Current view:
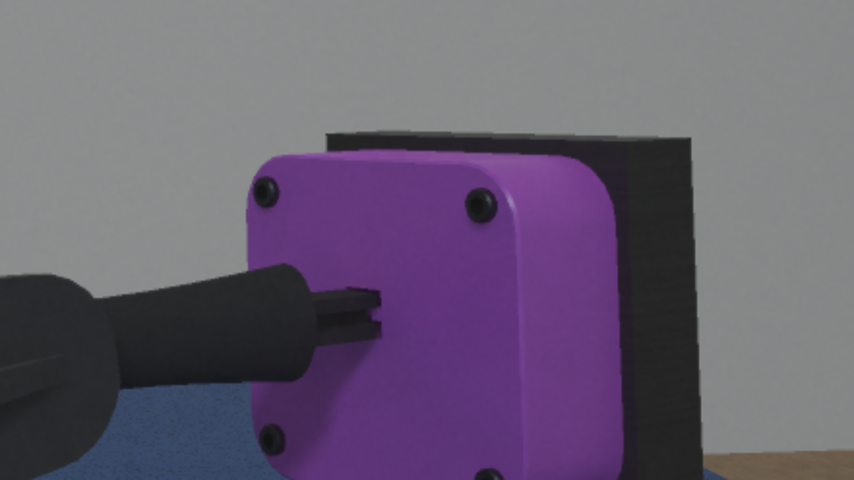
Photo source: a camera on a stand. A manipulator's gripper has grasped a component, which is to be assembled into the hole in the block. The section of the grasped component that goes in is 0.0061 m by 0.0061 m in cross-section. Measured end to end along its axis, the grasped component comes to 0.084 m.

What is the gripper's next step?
It's lined up and straight, so guide it straight in.
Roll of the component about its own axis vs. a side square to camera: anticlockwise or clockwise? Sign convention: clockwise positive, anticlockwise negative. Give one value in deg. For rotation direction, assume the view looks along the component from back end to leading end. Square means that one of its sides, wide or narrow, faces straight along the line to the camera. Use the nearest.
12
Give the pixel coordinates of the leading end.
(361, 313)
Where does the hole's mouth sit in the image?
(363, 312)
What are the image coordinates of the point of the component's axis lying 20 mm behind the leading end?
(251, 326)
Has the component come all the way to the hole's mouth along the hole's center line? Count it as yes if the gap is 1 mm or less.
yes
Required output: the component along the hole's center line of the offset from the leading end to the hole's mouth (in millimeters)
0.4 mm
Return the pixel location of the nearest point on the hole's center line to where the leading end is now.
(361, 312)
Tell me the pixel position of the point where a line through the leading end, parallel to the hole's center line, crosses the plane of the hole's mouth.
(363, 313)
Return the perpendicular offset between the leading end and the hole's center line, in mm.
0.2 mm
